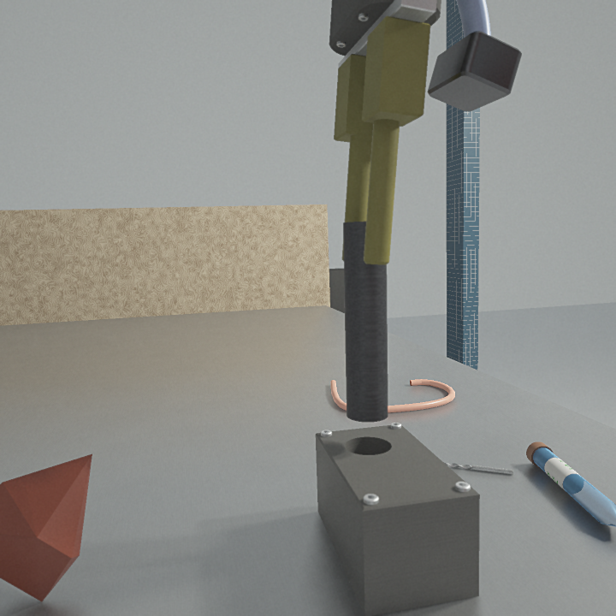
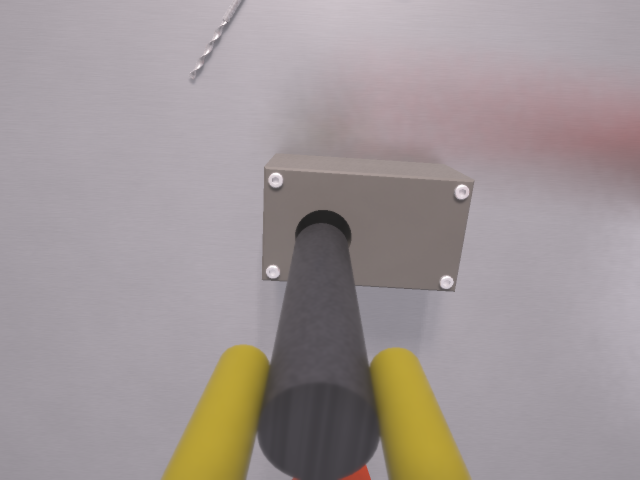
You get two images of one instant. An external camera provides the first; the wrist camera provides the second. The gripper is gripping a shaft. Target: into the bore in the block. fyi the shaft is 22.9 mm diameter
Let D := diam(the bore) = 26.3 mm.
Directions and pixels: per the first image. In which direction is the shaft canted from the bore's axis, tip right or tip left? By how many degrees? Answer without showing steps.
0 deg
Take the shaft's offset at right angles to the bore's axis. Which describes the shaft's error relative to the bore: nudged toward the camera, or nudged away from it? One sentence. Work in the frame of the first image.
It's nudged away from the camera.
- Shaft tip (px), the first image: (367, 415)
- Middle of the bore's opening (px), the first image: (367, 445)
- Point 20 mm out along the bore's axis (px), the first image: (367, 411)
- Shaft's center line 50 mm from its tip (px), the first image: (366, 326)
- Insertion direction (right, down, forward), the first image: [0.03, 0.99, 0.13]
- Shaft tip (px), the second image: (321, 249)
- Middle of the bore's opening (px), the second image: (323, 237)
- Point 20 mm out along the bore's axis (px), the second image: (323, 252)
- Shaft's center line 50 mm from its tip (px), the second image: (320, 301)
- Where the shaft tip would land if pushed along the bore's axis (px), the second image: (321, 236)
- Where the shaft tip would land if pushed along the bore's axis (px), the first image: (367, 445)
